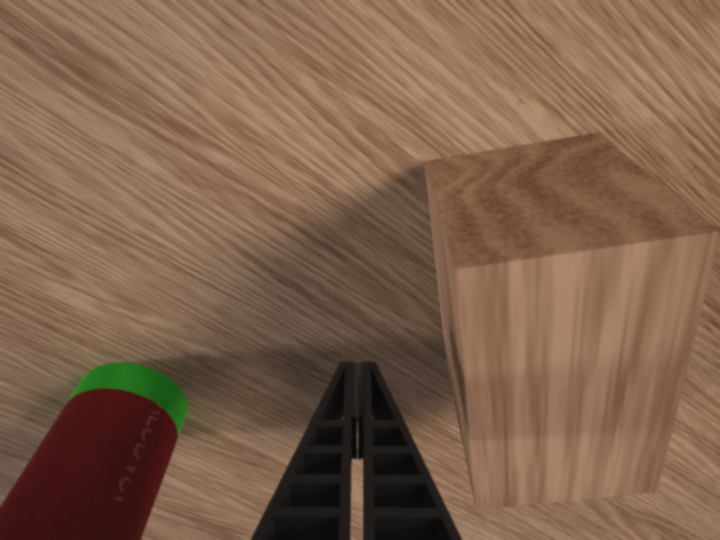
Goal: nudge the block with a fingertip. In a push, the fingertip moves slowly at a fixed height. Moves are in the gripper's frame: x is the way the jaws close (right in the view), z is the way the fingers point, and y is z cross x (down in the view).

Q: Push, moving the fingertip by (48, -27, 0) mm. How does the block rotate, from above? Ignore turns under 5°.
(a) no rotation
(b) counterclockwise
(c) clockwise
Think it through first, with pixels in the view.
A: The push goes from (357, 383) to (534, 312).
In the view, it goes mostly right.
The center of mass is at (536, 321). Projected to the push's height, it's at (555, 360).
The push's line passes above the center of mass.
Pushing right, above the center of mass, turns it clockwise.
Answer: c
